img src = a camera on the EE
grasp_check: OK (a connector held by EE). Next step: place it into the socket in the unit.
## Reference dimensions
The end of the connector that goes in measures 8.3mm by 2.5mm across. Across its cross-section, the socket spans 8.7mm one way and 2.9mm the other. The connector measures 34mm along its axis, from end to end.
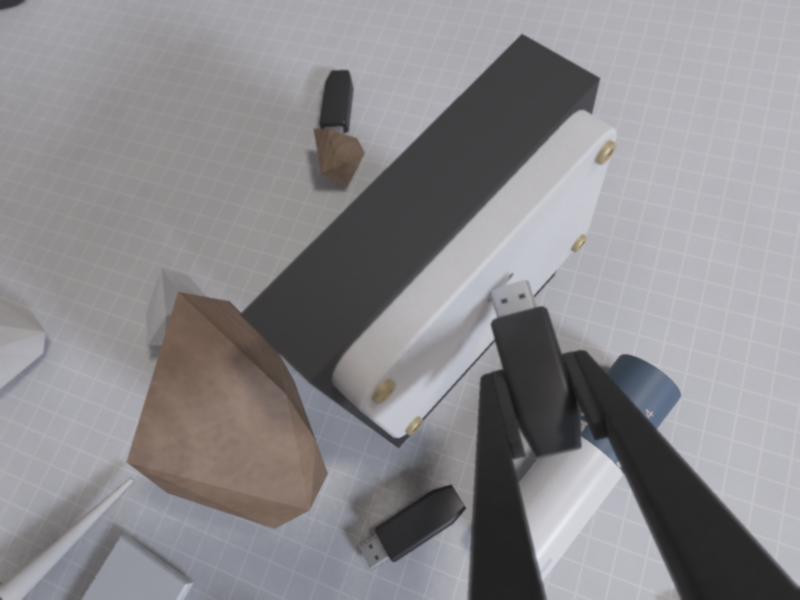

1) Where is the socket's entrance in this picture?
(500, 287)
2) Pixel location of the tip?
(509, 285)
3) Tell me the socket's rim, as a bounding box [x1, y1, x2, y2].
[487, 272, 513, 302]
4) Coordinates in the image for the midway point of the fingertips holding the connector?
(533, 369)
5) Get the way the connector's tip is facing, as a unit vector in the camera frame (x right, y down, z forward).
[-0.20, -0.91, 0.37]
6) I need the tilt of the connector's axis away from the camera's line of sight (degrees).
70°
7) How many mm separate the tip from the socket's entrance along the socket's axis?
2 mm
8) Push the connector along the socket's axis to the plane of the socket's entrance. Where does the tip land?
(500, 279)
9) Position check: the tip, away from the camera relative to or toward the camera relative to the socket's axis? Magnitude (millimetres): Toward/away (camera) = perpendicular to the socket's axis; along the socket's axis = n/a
toward, 5 mm
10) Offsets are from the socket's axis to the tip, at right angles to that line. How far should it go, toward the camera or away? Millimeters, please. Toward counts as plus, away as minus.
-5 mm
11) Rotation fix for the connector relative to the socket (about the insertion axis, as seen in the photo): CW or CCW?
CW
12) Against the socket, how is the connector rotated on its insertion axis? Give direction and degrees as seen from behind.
Anticlockwise 4°
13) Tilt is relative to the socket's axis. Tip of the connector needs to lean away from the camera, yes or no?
No
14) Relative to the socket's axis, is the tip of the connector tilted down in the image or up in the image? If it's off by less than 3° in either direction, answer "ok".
up
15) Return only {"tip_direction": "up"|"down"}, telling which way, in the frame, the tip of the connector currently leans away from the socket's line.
{"tip_direction": "up"}
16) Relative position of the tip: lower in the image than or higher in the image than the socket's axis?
higher
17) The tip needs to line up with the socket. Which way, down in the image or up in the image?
down
